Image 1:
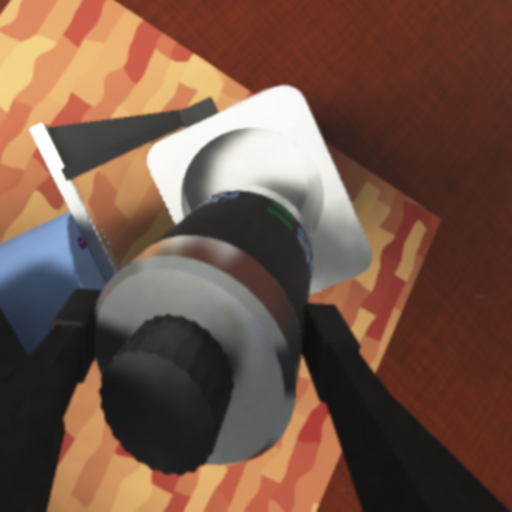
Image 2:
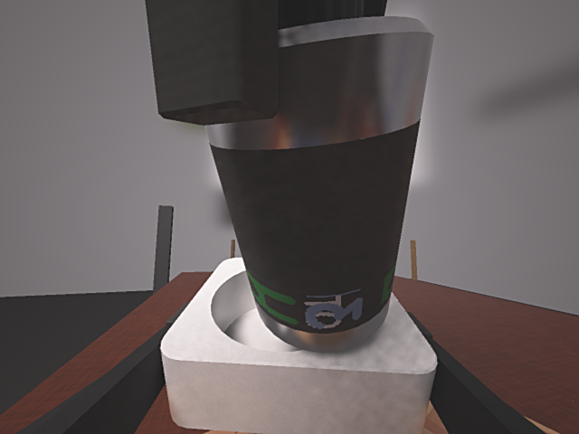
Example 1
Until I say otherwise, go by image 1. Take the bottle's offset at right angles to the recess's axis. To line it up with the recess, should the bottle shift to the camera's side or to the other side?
the camera's side
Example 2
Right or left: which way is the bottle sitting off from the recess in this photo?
left
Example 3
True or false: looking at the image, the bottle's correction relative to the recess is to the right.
True
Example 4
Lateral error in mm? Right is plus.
-6.1 mm
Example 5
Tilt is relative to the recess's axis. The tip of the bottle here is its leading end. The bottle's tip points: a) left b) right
b
